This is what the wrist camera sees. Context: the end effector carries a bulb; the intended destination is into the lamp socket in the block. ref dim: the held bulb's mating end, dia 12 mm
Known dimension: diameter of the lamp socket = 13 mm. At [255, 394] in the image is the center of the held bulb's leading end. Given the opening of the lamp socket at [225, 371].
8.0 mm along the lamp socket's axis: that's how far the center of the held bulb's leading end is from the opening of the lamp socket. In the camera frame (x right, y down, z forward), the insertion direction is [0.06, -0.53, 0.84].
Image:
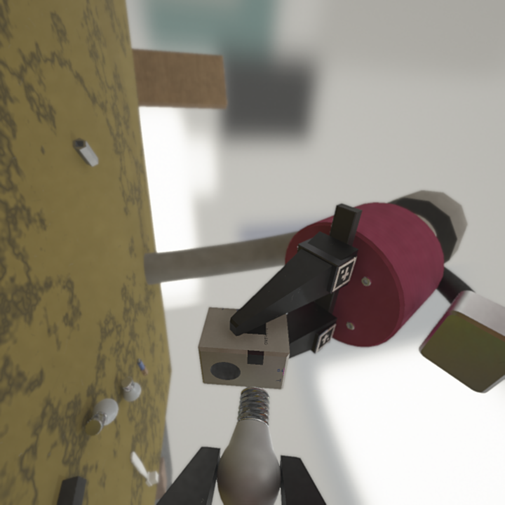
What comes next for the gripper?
Swing the bulb's back end 2° right, pivoting on its leading end. Move the bulb 13.0 mm left and 0.7 mm to the near side. Then slide it straight in.
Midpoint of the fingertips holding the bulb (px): [249, 458]
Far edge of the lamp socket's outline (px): [225, 379]
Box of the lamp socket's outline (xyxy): [210, 362, 240, 380]
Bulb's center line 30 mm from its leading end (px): [247, 497]
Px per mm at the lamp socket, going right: 2.4
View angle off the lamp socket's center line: 59°
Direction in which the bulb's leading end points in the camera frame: [0.10, -0.51, 0.85]
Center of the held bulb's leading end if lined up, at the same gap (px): [222, 390]
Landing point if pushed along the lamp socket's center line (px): [255, 375]
